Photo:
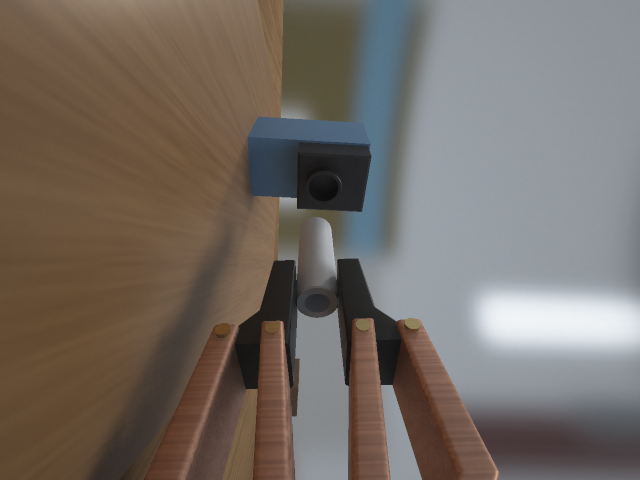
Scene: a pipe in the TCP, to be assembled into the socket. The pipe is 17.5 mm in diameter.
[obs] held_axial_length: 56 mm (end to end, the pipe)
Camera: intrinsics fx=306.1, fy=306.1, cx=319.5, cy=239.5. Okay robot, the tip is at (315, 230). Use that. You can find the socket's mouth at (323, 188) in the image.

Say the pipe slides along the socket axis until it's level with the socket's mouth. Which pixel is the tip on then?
(316, 193)
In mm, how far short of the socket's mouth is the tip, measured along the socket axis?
41.4 mm
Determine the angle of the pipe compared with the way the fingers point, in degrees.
0°
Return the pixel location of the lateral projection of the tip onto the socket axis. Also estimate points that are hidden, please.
(324, 224)
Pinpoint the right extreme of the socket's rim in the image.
(338, 188)
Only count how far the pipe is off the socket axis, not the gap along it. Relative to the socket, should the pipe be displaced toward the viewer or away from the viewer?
Toward the viewer
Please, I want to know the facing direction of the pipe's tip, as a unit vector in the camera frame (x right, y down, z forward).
[-0.02, -0.54, 0.84]
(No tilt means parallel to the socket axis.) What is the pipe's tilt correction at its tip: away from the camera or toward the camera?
The tip needs 5° toward the camera.
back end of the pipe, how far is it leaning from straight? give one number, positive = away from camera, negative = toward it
-5°
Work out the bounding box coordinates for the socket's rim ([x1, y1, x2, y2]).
[308, 174, 338, 201]
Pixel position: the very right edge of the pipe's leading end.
(331, 230)
